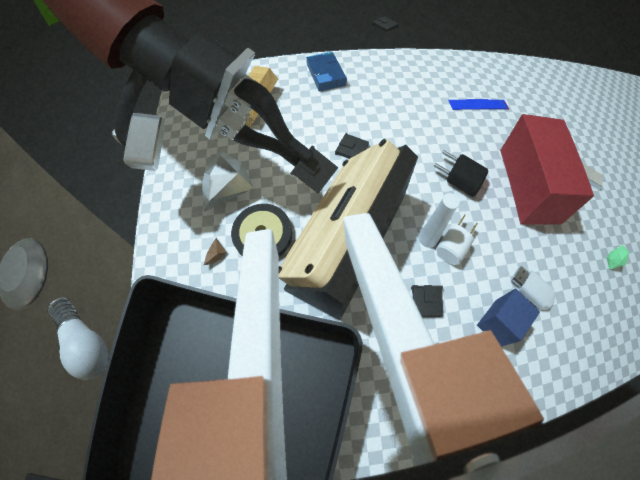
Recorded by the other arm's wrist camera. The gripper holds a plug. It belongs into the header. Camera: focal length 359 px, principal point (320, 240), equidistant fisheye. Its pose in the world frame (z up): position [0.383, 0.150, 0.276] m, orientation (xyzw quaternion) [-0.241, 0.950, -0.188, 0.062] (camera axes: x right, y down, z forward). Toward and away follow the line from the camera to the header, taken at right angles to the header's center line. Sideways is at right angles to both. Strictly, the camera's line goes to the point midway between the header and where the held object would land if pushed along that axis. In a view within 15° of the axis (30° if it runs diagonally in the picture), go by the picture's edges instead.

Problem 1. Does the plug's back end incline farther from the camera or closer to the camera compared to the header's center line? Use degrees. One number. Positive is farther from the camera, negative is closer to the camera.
2

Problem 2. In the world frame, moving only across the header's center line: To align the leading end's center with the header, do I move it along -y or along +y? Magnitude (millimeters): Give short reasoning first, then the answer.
Move down in the image ≈ 5.5 mm, along [0.25, 0.88, -0.40]
Move farther from the camera ≈ -22.5 mm, along [0.47, -0.47, -0.75]
y: 5.5 × 0.88 + -22.5 × -0.47 = 15.4 mm
Final answer: +y, 15.4 mm

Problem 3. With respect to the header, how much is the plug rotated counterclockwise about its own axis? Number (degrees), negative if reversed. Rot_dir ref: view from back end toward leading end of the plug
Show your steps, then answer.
Across its leading end, its midline runs from (317, 193) to (338, 167)
Matched to the header, that would run from (319, 193) to (335, 168)
So it's rolled about 24° clockwise
Final answer: -24

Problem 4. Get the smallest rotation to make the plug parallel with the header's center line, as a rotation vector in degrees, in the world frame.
[0, -2, 0]

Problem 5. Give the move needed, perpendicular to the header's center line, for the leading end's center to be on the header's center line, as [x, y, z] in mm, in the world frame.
[-9.2, 15.5, 14.6]

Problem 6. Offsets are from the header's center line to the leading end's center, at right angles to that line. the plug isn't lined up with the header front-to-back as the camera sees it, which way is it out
back, away from the camera

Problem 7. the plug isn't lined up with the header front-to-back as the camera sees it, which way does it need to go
forward, toward the camera

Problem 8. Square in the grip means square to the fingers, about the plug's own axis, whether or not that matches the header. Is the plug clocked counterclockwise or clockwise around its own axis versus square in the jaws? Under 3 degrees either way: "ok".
clockwise
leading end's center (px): (328, 180)
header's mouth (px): (341, 201)
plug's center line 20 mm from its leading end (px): (306, 163)
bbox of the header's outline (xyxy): [331, 187, 351, 216]
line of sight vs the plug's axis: 78 degrees
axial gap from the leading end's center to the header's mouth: 11.3 mm
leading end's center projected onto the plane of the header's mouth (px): (339, 189)
